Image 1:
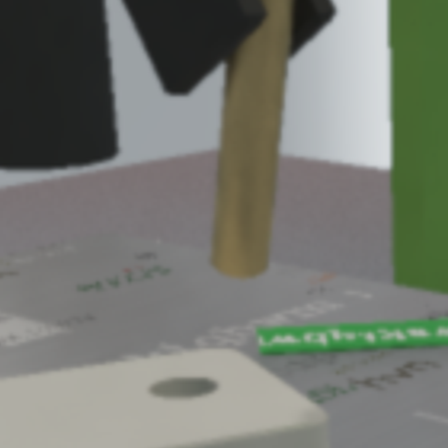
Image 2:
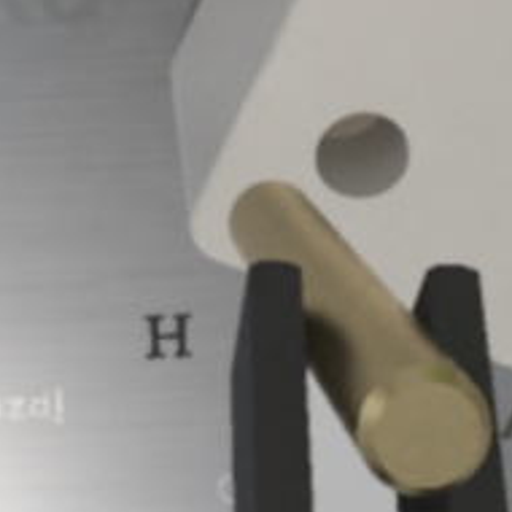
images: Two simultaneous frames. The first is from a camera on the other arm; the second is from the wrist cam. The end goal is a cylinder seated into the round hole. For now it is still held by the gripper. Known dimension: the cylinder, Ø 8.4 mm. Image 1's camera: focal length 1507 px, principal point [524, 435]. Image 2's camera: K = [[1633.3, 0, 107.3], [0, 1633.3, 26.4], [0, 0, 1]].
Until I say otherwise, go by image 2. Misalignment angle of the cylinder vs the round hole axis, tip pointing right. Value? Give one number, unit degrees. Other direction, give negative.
-7
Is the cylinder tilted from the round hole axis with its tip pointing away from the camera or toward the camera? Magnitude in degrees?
13 deg away
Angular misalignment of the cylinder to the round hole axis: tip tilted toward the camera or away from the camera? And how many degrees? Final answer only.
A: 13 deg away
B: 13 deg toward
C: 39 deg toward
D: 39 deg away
A
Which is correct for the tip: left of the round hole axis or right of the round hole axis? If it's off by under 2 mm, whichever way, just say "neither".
Left
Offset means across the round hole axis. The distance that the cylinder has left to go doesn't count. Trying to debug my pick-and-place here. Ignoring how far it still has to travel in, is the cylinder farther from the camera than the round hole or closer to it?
Closer
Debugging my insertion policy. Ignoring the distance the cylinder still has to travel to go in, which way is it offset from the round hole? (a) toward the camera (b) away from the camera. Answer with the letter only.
a
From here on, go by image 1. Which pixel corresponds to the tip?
[238, 268]
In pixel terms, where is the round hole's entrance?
[183, 387]
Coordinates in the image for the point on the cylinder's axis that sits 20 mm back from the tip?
[250, 139]
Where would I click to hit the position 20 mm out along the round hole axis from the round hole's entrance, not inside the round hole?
[174, 250]
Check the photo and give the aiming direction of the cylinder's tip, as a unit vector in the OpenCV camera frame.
[-0.18, 0.84, 0.51]
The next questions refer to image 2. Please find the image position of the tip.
[270, 221]
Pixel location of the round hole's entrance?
[362, 155]
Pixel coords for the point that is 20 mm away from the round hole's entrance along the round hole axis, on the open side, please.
[396, 248]
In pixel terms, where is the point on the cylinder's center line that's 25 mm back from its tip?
[322, 291]
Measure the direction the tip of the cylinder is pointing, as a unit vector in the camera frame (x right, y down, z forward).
[-0.07, -0.11, 0.99]
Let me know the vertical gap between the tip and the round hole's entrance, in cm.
1.5
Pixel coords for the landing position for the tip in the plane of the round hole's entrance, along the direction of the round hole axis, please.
[254, 152]
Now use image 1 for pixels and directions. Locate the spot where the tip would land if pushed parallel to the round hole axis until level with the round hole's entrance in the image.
[244, 369]
